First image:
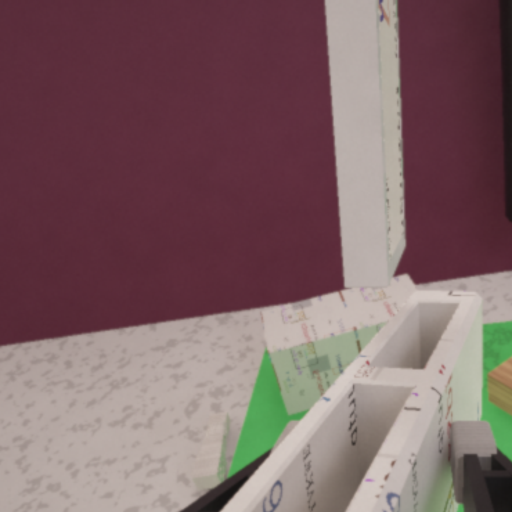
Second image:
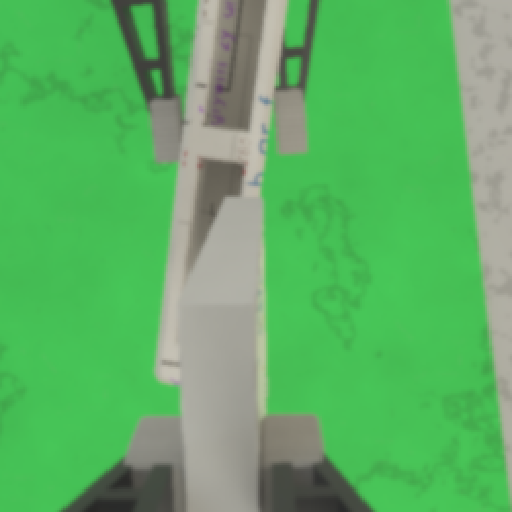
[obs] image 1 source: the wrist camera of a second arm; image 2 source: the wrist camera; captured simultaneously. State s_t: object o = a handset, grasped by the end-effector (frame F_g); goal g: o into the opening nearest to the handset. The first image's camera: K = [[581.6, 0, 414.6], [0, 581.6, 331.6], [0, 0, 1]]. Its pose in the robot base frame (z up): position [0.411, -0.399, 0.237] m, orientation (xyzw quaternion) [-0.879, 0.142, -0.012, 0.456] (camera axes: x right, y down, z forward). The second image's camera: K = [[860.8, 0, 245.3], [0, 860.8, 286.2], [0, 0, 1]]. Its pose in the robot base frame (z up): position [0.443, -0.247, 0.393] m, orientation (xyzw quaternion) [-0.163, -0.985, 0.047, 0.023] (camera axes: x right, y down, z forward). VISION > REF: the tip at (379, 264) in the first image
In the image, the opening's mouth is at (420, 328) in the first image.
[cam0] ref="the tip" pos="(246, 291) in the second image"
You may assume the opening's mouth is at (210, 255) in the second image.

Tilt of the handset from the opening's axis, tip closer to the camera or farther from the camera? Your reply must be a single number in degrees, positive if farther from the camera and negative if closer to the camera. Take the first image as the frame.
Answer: 0
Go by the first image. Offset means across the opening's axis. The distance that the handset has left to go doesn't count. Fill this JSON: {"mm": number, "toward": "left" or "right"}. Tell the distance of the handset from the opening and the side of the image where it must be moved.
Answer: {"mm": 9.9, "toward": "right"}
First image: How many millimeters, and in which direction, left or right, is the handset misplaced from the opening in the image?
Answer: 9.9 mm, left
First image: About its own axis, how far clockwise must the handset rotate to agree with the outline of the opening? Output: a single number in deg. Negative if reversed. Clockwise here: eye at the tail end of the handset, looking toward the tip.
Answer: 9
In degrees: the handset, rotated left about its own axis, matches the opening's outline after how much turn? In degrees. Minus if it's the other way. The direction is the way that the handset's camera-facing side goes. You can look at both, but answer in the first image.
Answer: 9
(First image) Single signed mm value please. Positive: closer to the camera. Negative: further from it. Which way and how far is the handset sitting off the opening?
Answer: -8.3
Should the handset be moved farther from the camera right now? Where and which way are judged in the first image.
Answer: No
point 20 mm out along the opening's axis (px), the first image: (418, 251)
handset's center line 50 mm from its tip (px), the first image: (369, 55)
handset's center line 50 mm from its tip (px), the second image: (240, 342)
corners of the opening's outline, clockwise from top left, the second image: (200, 157), (244, 163), (219, 348), (177, 342)
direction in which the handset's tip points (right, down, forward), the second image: [0.03, -0.21, 0.98]
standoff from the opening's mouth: 15.4 mm
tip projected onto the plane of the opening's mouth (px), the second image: (248, 279)
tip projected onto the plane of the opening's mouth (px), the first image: (382, 320)
